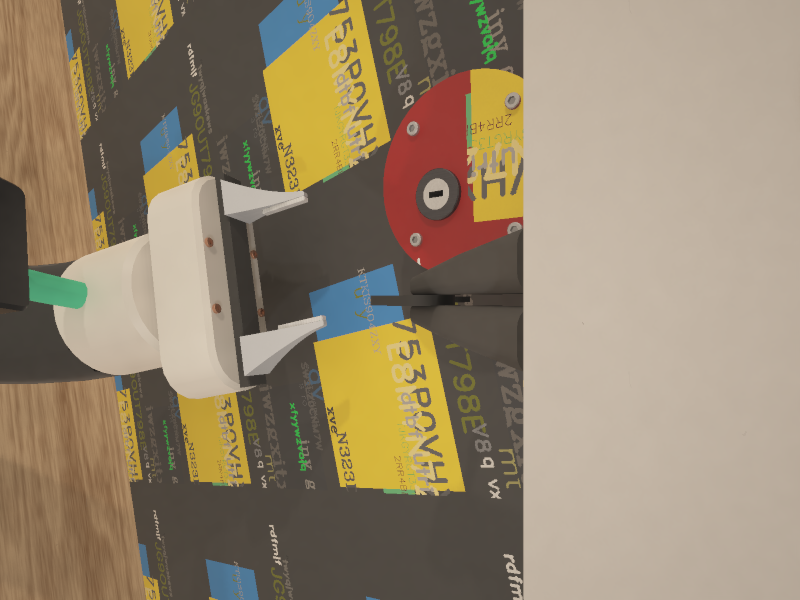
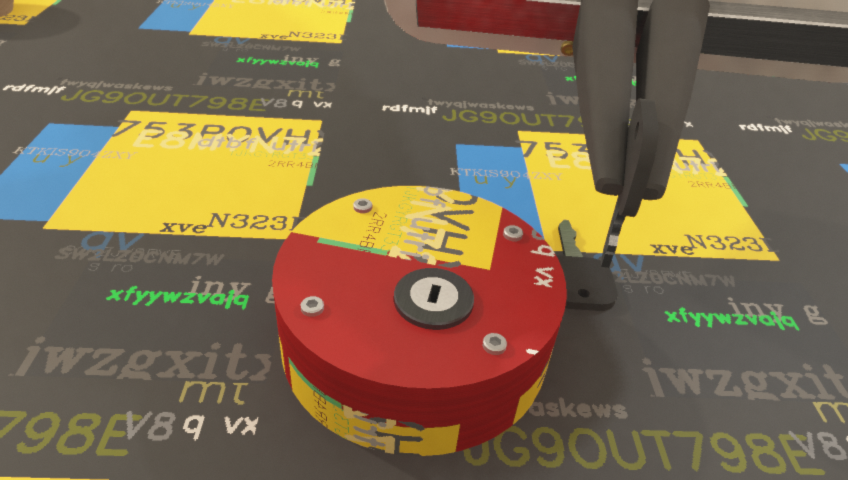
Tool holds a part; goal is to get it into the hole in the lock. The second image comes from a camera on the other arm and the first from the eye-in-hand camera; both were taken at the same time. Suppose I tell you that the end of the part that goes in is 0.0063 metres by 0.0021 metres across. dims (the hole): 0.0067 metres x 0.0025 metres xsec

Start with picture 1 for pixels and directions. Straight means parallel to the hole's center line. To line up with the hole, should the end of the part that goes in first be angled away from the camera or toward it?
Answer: away
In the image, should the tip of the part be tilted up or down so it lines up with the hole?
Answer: up
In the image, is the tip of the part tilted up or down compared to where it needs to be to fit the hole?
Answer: down
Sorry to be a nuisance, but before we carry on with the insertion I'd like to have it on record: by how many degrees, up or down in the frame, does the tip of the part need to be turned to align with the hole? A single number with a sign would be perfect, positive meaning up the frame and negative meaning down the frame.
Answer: +2°
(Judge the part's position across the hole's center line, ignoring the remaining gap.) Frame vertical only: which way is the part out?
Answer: Toward the bottom
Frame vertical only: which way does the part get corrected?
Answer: Toward the top
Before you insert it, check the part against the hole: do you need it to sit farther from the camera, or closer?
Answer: Farther
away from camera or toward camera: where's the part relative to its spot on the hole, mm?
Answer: toward camera, 22 mm
